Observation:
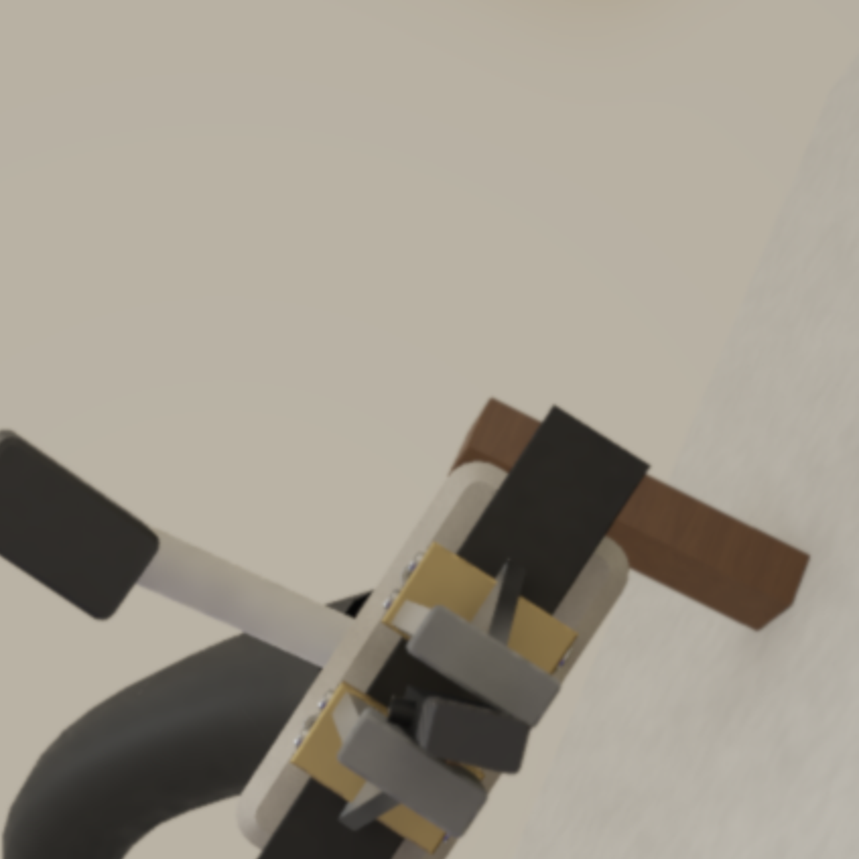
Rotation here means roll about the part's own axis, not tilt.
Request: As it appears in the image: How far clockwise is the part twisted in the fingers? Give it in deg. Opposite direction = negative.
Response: -19.5
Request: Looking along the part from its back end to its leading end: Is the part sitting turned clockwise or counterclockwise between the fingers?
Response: clockwise
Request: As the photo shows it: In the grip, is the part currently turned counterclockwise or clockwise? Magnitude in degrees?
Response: 19.5° counterclockwise
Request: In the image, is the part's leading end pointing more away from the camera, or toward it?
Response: toward
